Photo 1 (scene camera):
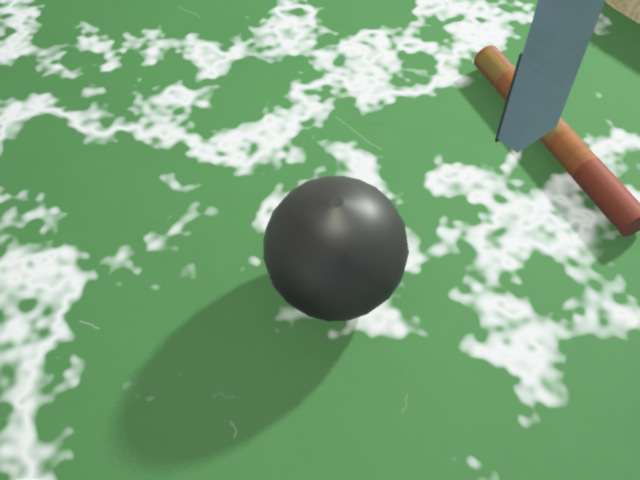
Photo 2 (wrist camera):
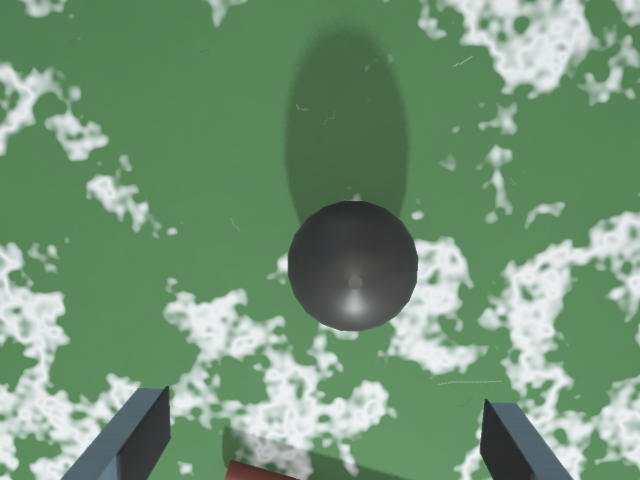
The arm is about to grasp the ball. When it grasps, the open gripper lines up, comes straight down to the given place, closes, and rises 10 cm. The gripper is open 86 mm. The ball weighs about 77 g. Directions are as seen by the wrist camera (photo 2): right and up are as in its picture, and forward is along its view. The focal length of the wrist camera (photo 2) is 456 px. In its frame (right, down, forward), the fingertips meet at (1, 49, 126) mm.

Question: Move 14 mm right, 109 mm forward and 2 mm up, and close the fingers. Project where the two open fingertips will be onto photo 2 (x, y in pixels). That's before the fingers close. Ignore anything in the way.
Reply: (267, 327) and (434, 334)

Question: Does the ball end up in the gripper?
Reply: No.

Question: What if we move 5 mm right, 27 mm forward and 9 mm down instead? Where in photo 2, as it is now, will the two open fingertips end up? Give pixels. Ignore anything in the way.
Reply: (210, 408) and (467, 419)
